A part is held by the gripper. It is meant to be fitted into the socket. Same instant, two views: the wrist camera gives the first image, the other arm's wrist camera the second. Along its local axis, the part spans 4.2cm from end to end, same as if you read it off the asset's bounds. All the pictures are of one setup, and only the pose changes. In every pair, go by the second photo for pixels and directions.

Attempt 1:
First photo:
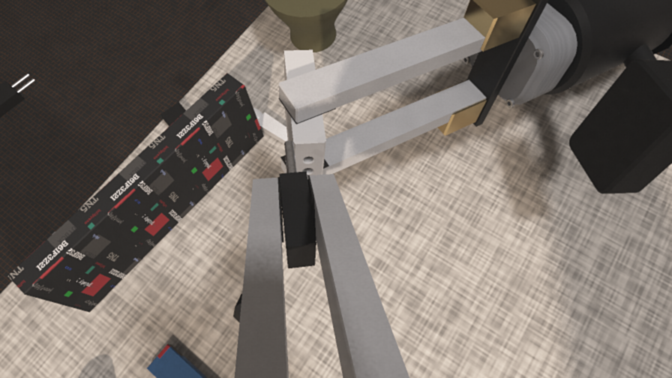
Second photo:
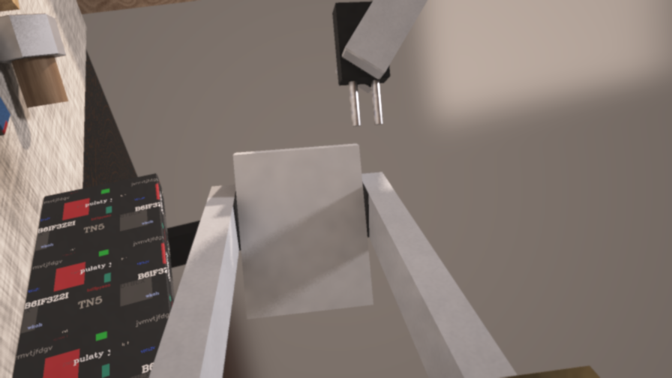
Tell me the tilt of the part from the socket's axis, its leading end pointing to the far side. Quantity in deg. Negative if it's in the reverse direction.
0.9
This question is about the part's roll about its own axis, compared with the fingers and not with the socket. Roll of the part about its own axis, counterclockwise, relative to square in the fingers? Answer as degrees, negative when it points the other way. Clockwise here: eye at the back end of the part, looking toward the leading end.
0.0
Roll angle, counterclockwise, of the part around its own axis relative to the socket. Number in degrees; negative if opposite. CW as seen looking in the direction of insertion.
1.2
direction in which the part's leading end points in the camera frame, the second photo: [0.09, 1.00, 0.00]

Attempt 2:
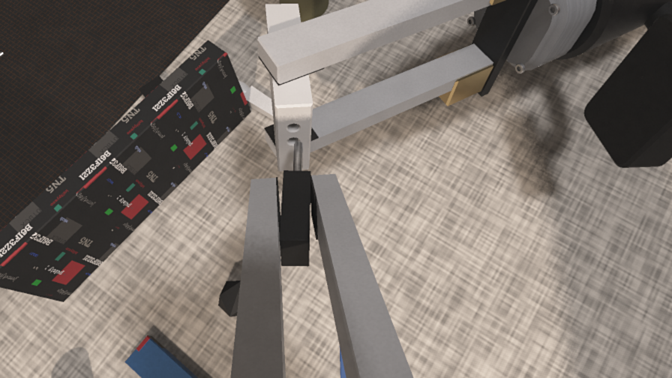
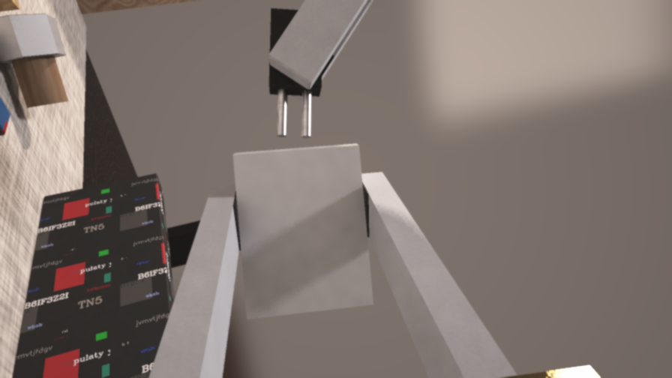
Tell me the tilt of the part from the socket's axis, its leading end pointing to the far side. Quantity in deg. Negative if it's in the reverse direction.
-7.5
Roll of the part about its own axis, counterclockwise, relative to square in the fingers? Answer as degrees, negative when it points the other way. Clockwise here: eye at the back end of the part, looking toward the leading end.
-0.3
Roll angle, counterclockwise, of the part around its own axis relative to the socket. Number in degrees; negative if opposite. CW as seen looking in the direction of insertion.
1.0
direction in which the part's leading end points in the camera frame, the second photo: [0.00, 0.99, -0.15]

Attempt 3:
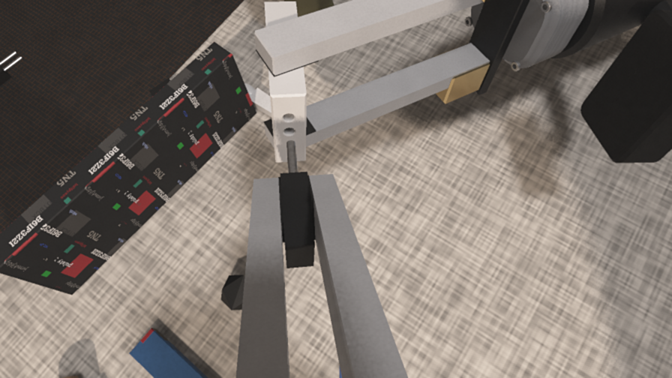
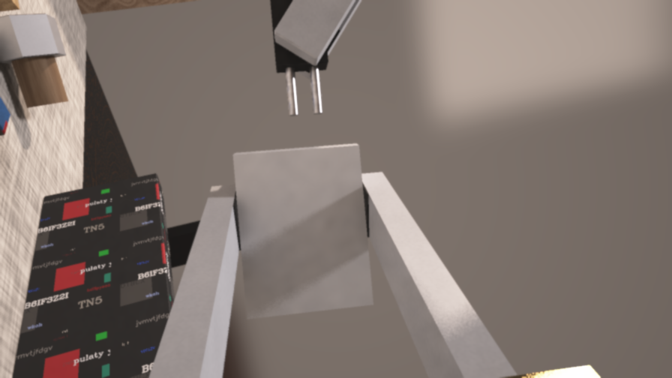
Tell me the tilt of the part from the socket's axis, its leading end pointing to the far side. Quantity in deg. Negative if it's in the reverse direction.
0.0
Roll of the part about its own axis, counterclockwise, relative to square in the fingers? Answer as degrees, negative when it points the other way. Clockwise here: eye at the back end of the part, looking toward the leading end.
0.0
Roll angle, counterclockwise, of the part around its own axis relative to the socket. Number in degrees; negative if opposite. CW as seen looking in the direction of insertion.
0.0
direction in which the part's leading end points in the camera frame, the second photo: [0.09, 1.00, -0.02]

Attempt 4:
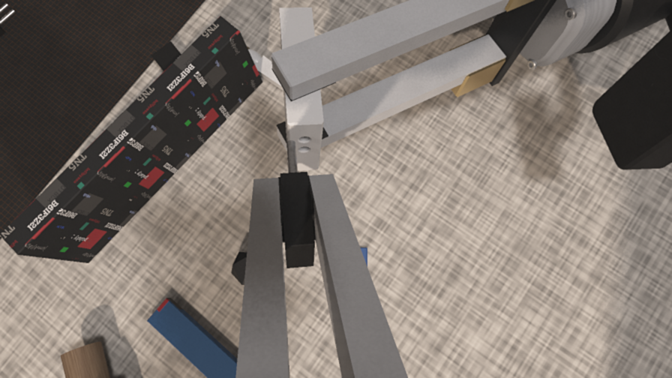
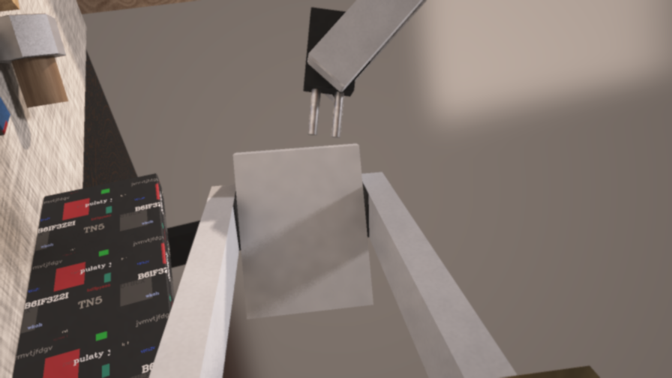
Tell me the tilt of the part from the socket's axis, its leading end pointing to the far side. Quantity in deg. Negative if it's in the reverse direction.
-0.4
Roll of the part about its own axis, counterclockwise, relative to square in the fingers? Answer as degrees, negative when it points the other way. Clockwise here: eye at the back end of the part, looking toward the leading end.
0.0
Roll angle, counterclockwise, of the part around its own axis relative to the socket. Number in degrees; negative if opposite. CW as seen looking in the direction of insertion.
0.0
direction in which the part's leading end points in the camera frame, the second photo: [-0.09, 1.00, -0.03]

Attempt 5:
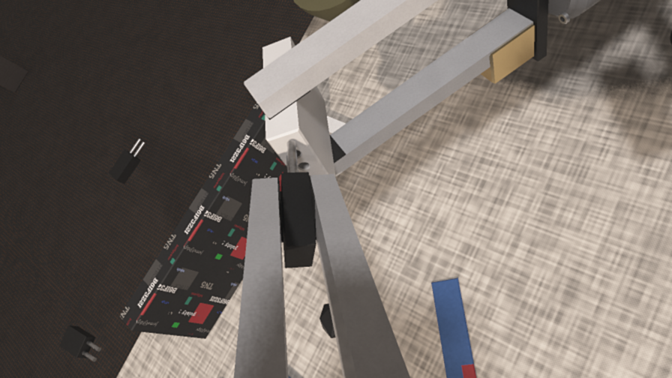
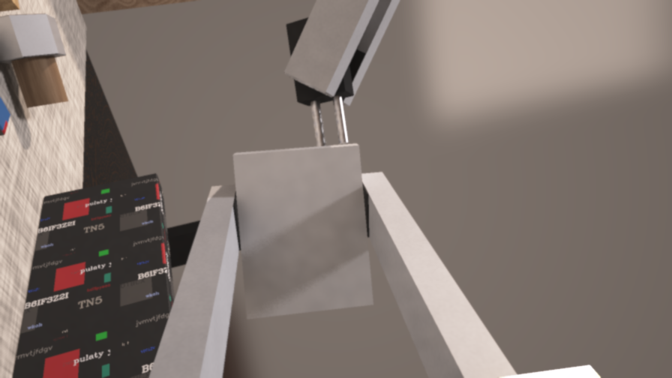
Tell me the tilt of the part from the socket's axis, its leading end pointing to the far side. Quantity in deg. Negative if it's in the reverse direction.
-0.6
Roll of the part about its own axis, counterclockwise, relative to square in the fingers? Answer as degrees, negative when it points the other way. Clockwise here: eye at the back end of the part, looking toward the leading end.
-3.3
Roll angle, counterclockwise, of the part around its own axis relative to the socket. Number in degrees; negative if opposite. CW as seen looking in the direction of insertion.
-26.2
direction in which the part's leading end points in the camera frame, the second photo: [0.15, 0.99, -0.03]

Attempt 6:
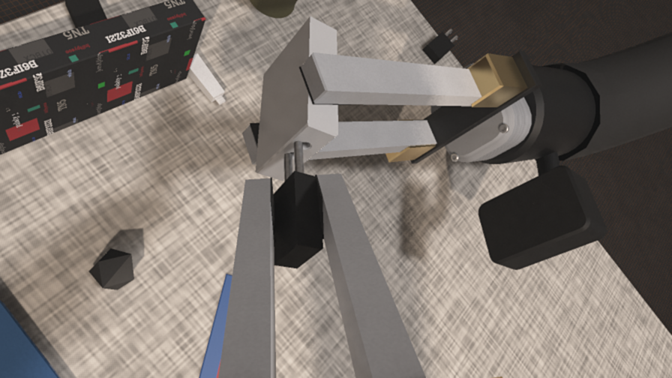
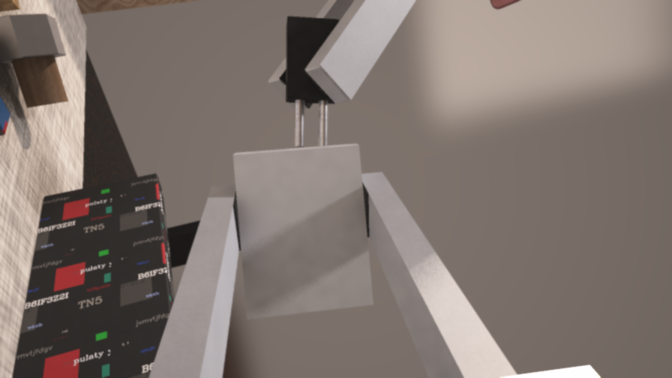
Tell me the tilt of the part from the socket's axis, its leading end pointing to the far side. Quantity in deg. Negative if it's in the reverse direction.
1.1
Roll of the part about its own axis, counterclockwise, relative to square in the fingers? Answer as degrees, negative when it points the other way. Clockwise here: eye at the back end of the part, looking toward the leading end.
-28.2
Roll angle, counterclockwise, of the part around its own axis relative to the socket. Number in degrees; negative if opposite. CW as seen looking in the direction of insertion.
2.8
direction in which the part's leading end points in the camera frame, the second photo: [-0.01, 1.00, 0.00]
